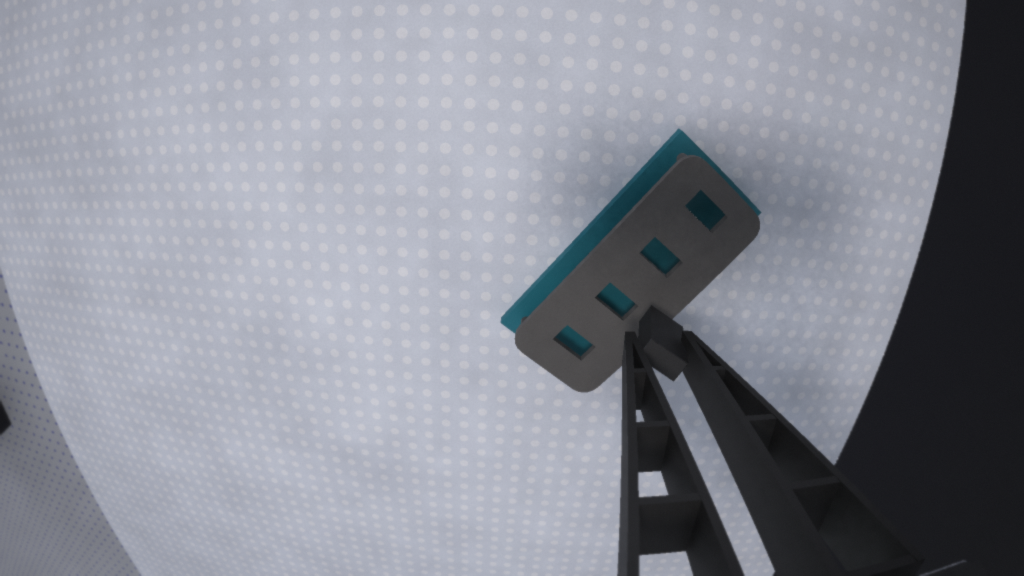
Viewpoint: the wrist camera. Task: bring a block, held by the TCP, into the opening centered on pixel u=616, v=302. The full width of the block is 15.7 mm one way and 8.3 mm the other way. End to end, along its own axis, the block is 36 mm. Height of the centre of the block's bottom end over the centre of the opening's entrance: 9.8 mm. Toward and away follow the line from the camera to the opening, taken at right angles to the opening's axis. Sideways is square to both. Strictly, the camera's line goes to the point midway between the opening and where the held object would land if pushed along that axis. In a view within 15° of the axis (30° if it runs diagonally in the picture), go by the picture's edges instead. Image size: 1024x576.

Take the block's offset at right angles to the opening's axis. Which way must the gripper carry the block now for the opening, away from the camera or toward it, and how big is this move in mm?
Toward the camera, 10.4 mm.

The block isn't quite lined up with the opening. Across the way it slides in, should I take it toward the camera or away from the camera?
toward

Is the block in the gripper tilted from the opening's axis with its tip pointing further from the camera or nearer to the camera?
further

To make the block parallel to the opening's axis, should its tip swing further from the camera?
no

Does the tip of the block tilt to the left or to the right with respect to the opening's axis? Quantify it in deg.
right, 7°

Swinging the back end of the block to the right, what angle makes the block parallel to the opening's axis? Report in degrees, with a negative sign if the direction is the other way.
7

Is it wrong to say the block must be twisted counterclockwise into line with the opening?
Yes

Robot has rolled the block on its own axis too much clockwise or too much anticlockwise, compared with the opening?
anticlockwise

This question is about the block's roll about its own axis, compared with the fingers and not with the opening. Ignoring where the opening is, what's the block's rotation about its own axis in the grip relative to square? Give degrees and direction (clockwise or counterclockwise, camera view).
31° clockwise

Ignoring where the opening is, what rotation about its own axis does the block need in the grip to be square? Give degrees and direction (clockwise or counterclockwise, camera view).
31° counterclockwise
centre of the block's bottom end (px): (661, 323)
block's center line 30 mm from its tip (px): (662, 353)
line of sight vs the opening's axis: 28°
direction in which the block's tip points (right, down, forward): [0.24, -0.28, 0.93]
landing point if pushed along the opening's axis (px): (656, 312)
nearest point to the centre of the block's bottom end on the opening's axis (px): (619, 313)
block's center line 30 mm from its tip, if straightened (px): (676, 365)
